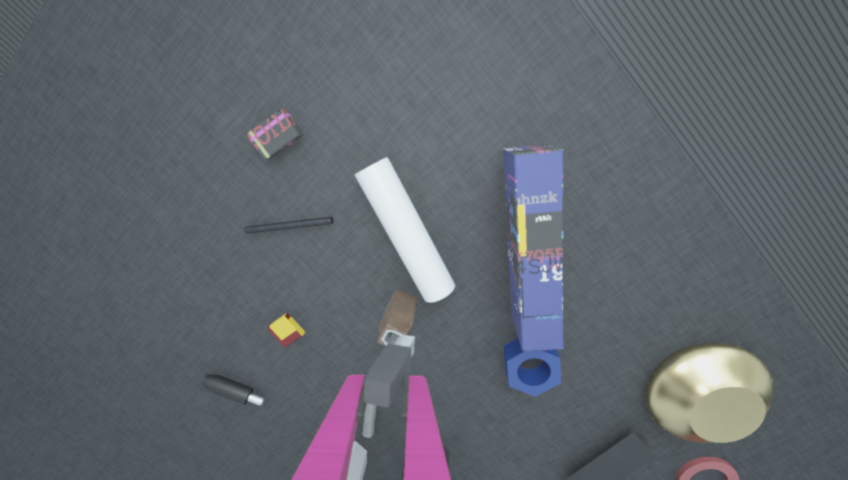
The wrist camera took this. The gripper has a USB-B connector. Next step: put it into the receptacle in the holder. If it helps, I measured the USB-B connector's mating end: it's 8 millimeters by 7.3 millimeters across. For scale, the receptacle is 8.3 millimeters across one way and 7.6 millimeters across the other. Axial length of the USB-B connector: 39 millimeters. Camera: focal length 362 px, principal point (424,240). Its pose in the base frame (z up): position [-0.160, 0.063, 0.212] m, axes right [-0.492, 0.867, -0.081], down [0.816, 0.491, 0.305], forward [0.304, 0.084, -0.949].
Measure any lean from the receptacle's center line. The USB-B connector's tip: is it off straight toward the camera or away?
Away, by 5°.
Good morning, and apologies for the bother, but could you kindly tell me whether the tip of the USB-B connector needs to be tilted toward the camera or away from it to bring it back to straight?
Toward
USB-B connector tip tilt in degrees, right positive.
10
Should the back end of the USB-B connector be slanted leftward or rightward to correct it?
It should be slanted rightward.
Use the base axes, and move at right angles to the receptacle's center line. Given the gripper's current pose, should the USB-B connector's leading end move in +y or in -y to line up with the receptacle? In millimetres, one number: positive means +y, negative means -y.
-2.1
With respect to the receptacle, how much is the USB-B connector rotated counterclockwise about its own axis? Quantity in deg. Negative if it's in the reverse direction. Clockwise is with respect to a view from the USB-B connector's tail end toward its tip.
26
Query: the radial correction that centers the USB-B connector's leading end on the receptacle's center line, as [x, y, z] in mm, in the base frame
[21.0, -2.1, 0.0]
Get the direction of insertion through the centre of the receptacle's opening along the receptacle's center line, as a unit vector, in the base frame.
[0.00, 0.00, -1.00]
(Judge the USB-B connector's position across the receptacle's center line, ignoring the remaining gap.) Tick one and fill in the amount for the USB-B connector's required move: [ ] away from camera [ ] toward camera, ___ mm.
Away from camera, 19.7 mm
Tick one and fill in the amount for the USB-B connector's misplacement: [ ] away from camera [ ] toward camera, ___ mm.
Toward camera, 19.7 mm
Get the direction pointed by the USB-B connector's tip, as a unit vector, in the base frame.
[0.04, 0.19, -0.98]
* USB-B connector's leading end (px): (406,343)
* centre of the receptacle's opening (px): (391,338)
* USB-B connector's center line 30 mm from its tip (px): (385,379)
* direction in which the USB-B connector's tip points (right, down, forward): [0.22, -0.18, 0.96]
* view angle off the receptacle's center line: 34°
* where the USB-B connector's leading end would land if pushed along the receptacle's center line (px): (413,311)
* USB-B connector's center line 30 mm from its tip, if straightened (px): (396,389)
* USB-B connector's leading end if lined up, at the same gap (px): (381,373)
